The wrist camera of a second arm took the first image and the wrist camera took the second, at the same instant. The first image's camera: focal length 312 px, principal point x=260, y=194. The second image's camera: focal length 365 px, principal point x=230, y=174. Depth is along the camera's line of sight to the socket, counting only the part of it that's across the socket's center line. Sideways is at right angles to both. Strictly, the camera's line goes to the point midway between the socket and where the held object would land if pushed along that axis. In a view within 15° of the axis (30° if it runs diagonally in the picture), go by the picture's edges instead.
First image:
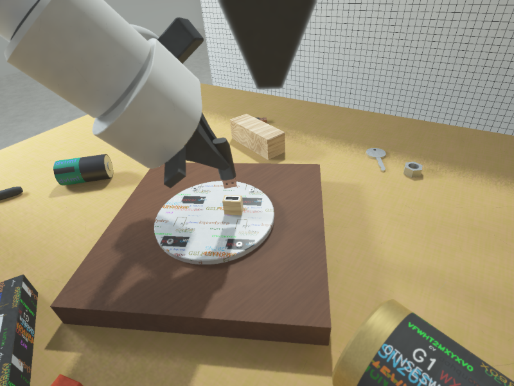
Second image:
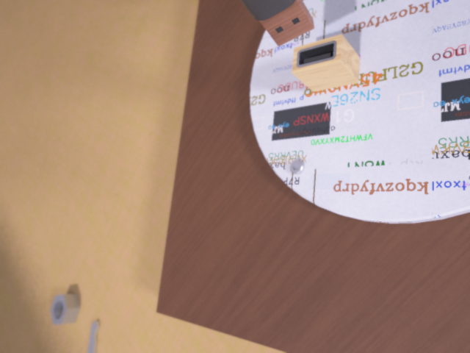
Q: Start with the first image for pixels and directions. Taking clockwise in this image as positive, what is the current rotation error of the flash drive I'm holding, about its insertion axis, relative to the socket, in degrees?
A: -15°

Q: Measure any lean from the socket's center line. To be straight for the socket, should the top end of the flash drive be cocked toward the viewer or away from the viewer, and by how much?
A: Away from the viewer, 10°

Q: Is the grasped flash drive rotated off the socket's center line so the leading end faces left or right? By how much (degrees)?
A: right, 4 degrees

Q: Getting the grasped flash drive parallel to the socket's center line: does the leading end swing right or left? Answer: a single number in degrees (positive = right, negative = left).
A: -4

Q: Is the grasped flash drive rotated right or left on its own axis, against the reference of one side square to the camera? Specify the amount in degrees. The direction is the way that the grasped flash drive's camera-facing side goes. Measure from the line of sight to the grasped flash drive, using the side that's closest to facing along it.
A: Hard to tell from this view: probably between 26 degrees left and 5 degrees right. A closer look or another angle would help.
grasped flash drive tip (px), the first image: x=230, y=186
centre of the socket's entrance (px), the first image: x=232, y=198
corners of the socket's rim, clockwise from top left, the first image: x=226, y=196, x=239, y=196, x=238, y=200, x=225, y=199
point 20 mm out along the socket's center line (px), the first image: x=229, y=180
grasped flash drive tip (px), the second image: x=295, y=33
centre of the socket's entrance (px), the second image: x=315, y=54
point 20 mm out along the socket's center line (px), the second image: x=285, y=22
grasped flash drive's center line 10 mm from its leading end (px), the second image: x=279, y=9
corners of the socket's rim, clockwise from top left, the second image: x=299, y=52, x=334, y=42, x=333, y=56, x=298, y=65
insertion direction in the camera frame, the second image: [0.62, 0.21, 0.76]
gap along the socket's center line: 14.0 mm
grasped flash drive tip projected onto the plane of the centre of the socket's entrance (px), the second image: x=316, y=54
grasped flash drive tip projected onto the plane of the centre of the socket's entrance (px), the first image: x=232, y=198

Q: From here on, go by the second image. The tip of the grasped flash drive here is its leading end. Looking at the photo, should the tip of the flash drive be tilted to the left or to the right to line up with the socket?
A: To the right.

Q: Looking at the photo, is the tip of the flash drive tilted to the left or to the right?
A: To the left.

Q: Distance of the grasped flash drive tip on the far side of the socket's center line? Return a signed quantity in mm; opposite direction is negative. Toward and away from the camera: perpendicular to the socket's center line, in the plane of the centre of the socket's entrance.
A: -0.1
